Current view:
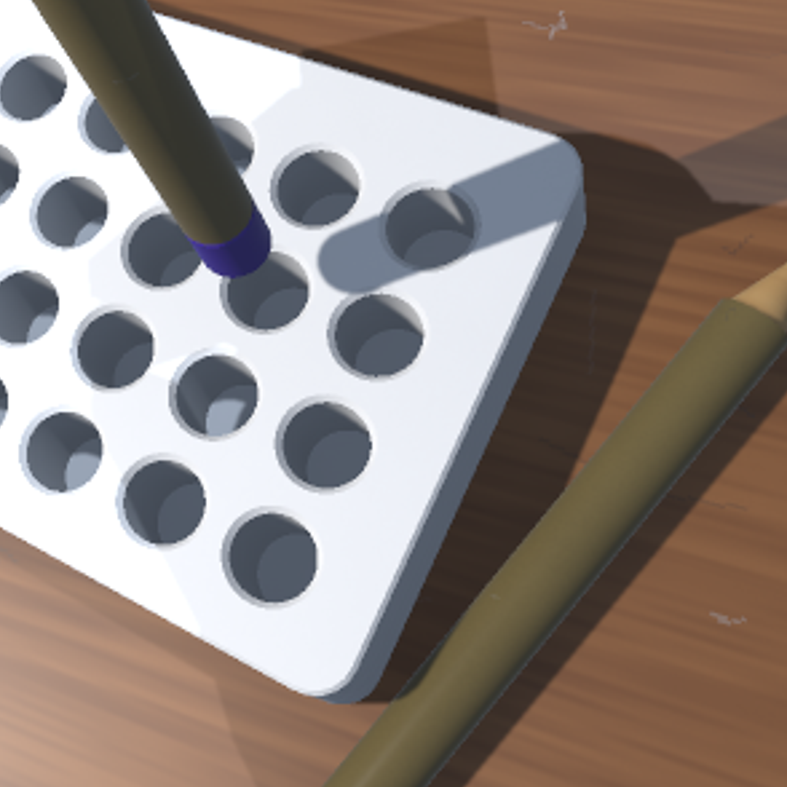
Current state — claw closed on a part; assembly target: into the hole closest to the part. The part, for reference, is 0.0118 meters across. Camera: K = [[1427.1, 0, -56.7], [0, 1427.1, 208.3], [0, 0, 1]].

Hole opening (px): (266, 288)
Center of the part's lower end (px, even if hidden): (236, 246)
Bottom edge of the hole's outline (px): (270, 327)
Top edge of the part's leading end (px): (235, 219)
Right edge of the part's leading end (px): (267, 242)
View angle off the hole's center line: 22°
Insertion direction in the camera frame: [0.40, 0.35, 0.84]
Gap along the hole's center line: 21 mm
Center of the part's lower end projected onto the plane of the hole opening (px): (264, 285)
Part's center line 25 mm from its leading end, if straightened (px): (197, 190)
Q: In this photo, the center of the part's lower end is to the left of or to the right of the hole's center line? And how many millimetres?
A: 0 mm
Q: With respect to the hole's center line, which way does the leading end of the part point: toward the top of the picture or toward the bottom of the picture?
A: Down
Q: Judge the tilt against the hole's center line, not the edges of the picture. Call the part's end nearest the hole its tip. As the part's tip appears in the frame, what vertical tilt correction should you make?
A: Tip tilted up
